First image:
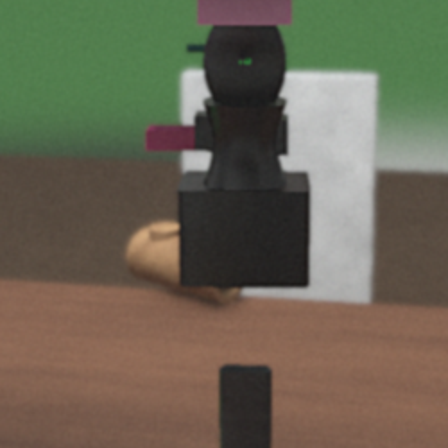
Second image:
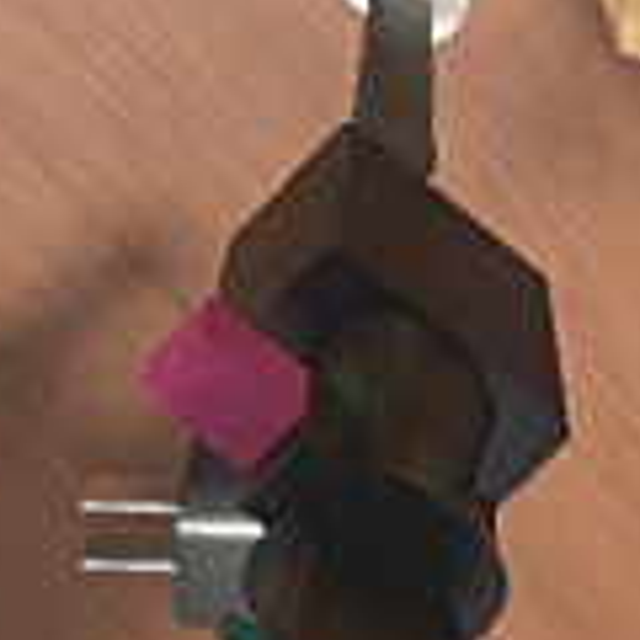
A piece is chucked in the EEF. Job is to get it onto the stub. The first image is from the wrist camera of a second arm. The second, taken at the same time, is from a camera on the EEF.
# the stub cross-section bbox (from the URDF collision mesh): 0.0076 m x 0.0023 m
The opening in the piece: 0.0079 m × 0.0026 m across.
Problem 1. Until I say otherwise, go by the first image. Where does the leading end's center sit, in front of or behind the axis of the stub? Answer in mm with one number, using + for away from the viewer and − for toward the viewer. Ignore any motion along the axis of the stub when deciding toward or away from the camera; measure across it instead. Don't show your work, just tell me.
0
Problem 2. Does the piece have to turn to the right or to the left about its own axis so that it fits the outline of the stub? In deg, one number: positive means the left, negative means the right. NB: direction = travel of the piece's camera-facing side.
0
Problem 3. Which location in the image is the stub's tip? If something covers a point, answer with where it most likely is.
(245, 365)
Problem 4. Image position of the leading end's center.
(245, 274)
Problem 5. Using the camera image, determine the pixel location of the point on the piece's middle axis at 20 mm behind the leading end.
(245, 132)
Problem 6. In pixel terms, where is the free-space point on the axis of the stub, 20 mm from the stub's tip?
(245, 230)
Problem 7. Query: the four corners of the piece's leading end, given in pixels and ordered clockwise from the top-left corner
(186, 260), (306, 261), (310, 289), (178, 288)
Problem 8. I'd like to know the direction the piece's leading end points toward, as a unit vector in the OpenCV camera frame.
[0.00, 0.97, 0.24]
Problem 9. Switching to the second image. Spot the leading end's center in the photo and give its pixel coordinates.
(389, 261)
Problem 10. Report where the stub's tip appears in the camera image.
(394, 149)
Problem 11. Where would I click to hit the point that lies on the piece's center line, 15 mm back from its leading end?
(381, 435)
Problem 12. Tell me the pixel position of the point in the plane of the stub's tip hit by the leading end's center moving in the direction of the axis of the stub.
(394, 149)
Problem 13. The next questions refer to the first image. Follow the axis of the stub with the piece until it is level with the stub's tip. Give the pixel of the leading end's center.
(245, 365)
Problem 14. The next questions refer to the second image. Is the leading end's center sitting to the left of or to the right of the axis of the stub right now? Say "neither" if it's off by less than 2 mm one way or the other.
neither
